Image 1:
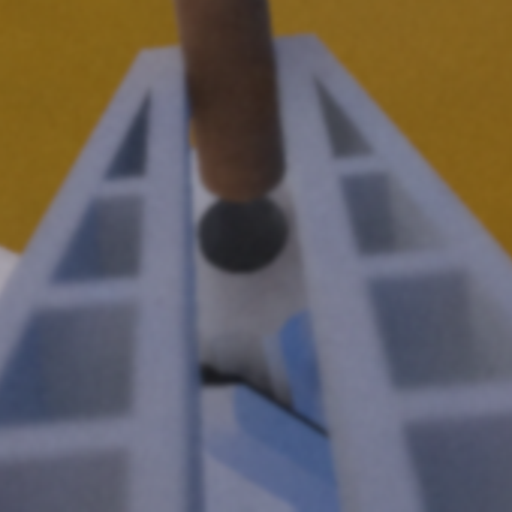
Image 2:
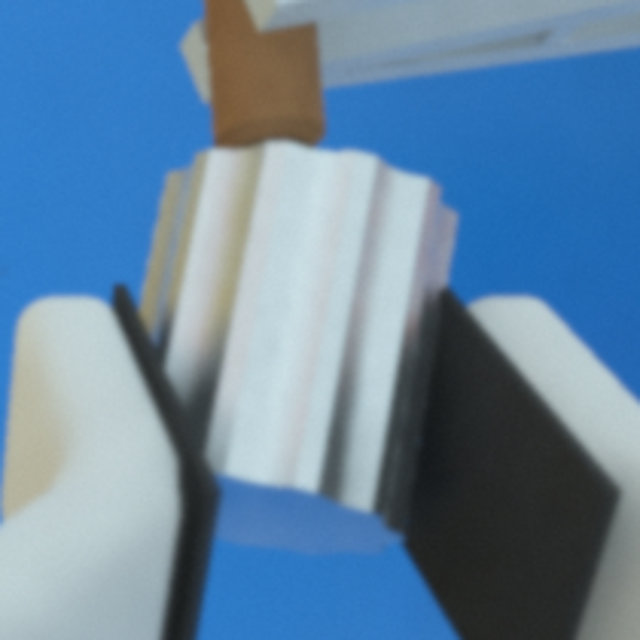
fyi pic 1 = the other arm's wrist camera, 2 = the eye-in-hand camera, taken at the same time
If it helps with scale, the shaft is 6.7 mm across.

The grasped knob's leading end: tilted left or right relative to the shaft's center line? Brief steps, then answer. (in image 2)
Leading end at [306, 204]
10 mm back along its center line: [277, 357]
If it were straight, that would be at [319, 361]
The difference has a component of 41.5 px left
At about 17.54 px/mm, that's 41.5 / 17.54 = 2.4 mm
Its tail end leans asin(2.4 / 10) = 14° that way, so its leading end points right
Final answer: Right
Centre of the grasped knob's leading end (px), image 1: [242, 232]
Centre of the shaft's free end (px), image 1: [243, 178]
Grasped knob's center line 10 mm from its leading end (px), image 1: [257, 301]
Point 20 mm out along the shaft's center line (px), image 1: [267, 366]
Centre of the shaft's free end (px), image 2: [270, 152]
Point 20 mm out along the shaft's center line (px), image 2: [295, 465]
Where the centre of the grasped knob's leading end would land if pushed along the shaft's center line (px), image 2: [302, 149]
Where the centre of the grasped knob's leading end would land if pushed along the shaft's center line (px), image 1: [237, 195]
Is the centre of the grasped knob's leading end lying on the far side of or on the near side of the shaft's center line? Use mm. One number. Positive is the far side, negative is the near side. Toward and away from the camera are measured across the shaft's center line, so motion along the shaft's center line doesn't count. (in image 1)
-1.8
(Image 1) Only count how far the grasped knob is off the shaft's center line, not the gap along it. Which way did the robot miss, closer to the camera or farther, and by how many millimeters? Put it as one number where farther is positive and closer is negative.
-1.8 mm
